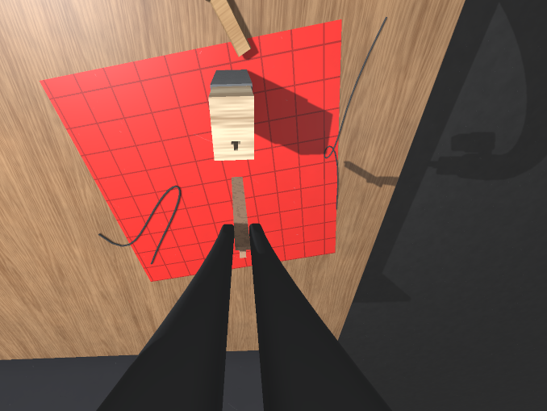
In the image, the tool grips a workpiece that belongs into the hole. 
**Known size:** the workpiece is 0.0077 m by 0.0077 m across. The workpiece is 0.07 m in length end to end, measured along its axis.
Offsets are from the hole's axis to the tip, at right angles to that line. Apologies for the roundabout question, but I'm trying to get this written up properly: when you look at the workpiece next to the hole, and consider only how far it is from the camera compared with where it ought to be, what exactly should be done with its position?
Move it closer to the camera
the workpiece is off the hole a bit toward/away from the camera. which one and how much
away, 4.8 mm
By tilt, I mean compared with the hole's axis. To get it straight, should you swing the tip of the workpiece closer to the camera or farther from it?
farther
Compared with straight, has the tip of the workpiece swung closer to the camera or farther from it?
closer
